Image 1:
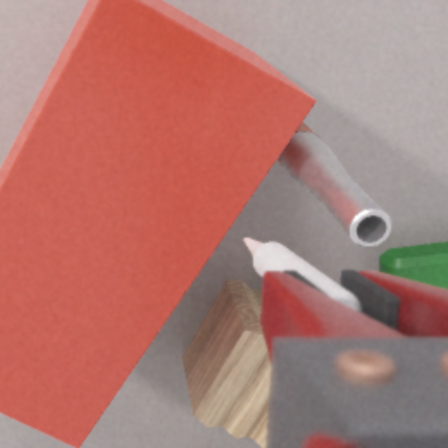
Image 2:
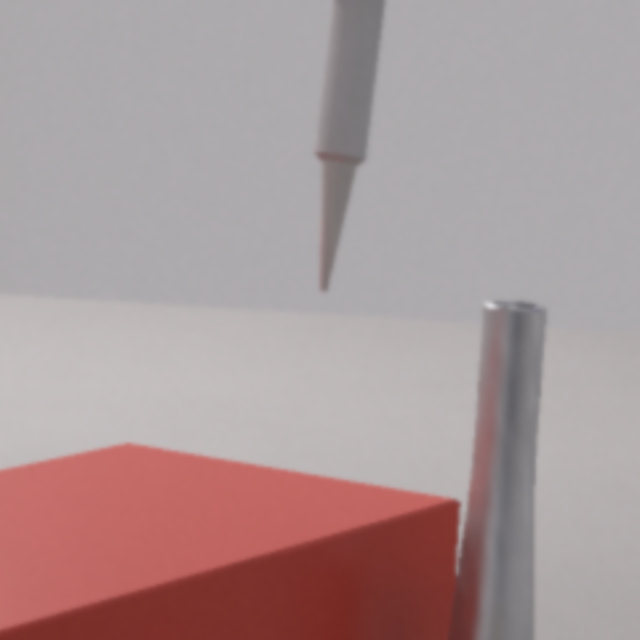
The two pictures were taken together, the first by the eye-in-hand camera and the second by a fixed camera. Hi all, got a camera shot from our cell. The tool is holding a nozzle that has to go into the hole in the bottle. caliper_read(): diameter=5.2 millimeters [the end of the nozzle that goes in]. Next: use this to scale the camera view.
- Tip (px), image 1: [246, 239]
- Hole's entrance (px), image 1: [371, 229]
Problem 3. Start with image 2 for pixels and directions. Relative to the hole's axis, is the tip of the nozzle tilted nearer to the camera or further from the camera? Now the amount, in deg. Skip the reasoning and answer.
Nearer, 11°
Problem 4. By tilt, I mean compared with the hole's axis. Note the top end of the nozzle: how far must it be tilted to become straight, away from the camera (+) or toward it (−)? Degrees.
-11°
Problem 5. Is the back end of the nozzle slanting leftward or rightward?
It slants rightward.
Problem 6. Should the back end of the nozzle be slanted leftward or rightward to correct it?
It should be slanted leftward.
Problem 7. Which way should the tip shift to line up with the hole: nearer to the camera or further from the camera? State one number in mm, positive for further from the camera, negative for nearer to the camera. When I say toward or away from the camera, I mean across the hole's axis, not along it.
2.8
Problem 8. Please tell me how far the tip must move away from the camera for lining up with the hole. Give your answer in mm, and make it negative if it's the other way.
2.8
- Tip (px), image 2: [323, 291]
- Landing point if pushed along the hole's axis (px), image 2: [323, 292]
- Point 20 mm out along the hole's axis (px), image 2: [525, 165]
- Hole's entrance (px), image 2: [515, 304]
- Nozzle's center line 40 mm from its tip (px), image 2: [357, 12]
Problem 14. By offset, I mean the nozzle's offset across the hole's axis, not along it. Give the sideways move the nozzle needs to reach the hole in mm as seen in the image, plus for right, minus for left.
+27.7 mm
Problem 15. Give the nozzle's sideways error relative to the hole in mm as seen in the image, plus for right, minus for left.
-27.7 mm
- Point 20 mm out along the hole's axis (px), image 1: [405, 266]
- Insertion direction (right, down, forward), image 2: [-0.08, 0.97, 0.24]
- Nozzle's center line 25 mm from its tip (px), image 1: [279, 266]
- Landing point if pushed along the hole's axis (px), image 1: [246, 239]
